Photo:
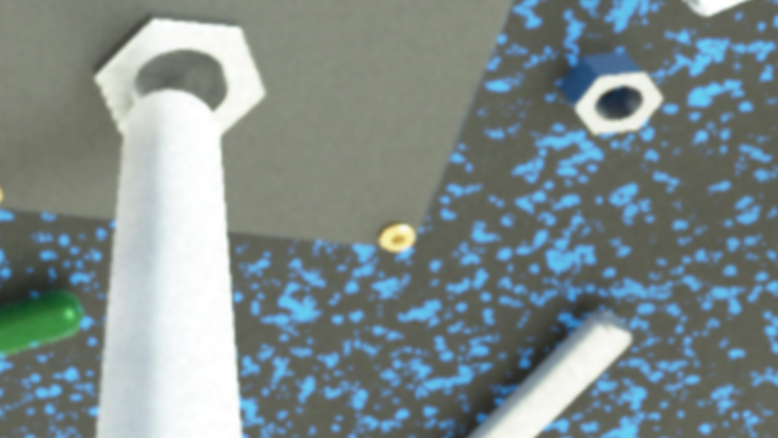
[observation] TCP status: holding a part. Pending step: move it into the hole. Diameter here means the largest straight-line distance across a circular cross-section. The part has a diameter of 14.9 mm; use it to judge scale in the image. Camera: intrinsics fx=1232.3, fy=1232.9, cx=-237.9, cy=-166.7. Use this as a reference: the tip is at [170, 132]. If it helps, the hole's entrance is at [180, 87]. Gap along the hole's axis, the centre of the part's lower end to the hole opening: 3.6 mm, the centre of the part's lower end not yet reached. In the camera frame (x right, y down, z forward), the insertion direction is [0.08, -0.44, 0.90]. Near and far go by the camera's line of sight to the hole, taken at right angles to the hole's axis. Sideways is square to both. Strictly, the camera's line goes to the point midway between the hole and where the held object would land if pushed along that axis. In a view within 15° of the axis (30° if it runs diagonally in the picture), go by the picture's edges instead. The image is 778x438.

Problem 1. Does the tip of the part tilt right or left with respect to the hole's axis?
Right
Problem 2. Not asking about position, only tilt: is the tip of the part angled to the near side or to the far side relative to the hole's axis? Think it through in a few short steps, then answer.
Tip at [170, 132]
50 mm back along its center line: [169, 293]
If it were straight, that would be at [253, 378]
The difference has a component of 84.1 px to the near side
At about 5.5 px/mm, that's 84.1 / 5.5 = 15.3 mm
Its back end leans asin(15.3 / 50) = 18° that way, so its tip points to the far side
Answer: Far side
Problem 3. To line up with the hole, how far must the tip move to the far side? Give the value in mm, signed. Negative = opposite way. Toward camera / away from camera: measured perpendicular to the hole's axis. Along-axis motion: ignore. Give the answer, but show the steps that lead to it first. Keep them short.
Tip at [170, 132], hole at [180, 87]
Gap along the axis ≈ 3.6 mm
Pushed straight in, it lands at [165, 118]
Its miss has a component of 26.7 px to the far side
Scale that way ≈ 4.68 px/mm
Offset = 26.7 / 4.68 = 5.7 mm
Answer: -5.7
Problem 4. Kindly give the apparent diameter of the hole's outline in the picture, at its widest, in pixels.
93 px
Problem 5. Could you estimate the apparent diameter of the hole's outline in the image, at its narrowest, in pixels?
72 px
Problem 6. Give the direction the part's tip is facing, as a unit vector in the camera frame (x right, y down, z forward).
[0.31, -0.20, 0.93]
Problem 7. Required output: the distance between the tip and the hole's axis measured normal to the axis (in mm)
7.0 mm
